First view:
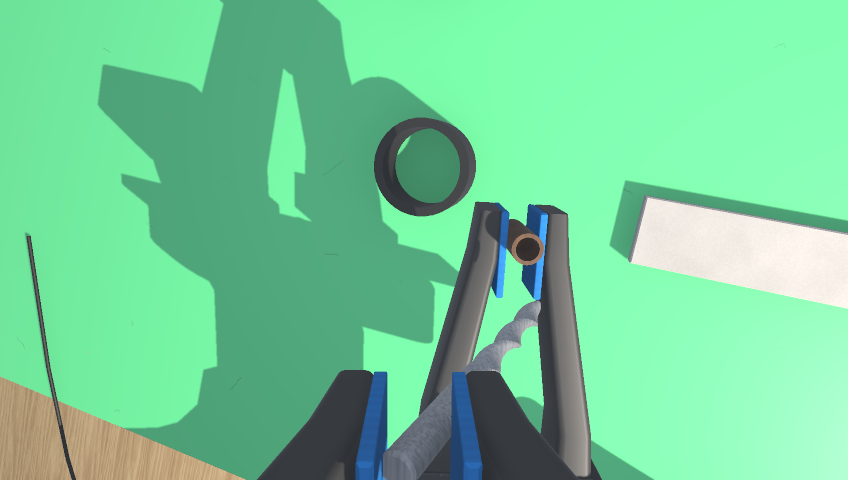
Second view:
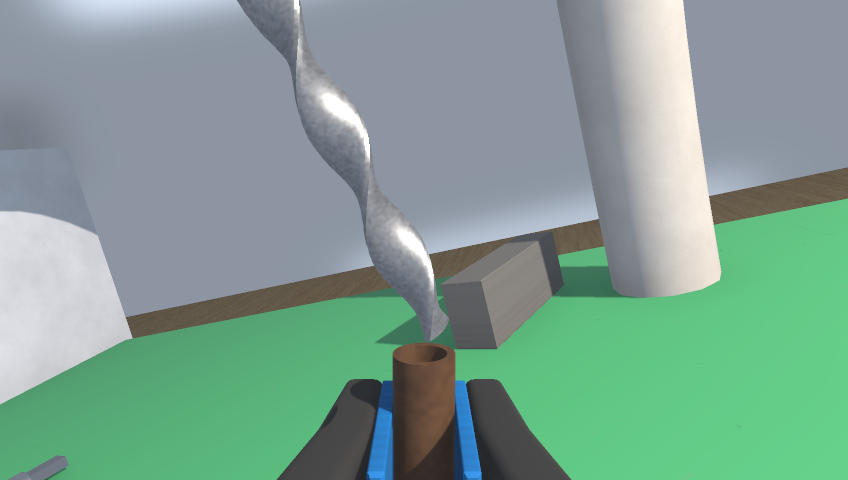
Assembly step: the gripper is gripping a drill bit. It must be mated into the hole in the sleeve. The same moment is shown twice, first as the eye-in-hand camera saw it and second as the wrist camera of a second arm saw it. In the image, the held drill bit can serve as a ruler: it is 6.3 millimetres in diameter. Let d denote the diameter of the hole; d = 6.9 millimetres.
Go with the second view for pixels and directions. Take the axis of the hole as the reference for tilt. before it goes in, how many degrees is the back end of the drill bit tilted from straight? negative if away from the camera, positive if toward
+3.0°

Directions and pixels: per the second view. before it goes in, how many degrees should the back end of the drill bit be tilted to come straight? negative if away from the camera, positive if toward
-3.0°

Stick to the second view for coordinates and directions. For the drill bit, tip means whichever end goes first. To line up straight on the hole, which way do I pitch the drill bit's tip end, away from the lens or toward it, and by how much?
Toward the lens, 3.0°

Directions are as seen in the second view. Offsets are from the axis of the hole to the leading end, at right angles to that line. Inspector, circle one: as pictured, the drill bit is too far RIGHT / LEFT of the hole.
Right

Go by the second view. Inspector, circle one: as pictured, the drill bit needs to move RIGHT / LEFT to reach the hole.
Left

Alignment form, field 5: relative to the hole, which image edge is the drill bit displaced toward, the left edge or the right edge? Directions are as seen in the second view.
Right edge

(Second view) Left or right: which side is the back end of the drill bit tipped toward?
Left

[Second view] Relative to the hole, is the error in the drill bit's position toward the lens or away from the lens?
Toward the lens

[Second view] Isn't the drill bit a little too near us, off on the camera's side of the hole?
Yes

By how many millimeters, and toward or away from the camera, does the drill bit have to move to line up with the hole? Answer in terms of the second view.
15.3 mm away from the camera.
